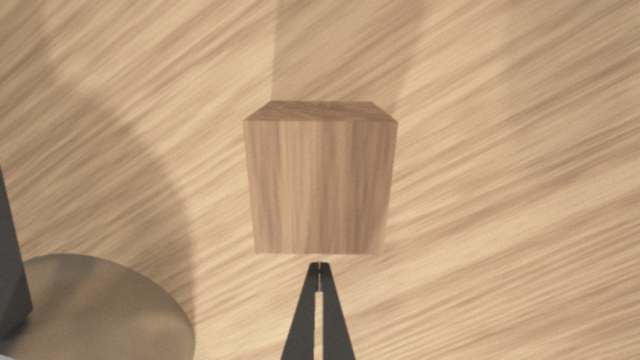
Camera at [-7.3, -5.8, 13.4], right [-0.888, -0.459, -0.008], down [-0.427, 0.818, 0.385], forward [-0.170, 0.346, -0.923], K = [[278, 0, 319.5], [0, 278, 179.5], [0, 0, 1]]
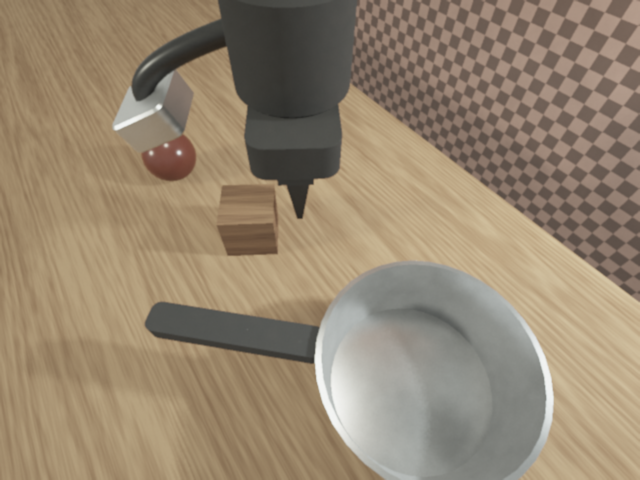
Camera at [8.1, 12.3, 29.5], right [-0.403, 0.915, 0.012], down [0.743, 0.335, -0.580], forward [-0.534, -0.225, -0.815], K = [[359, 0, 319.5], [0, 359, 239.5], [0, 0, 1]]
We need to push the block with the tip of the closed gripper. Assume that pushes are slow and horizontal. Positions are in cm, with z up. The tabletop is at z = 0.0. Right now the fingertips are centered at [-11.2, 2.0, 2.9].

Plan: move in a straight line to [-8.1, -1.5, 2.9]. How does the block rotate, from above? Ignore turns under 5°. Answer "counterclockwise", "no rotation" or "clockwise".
clockwise

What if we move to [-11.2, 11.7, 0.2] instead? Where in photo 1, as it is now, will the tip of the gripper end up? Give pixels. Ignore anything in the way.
[254, 340]

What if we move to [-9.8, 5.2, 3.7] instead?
[262, 313]

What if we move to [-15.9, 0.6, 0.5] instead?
[406, 250]

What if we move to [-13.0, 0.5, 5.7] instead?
[382, 305]

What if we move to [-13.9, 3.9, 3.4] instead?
[351, 319]

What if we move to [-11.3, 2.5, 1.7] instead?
[318, 257]
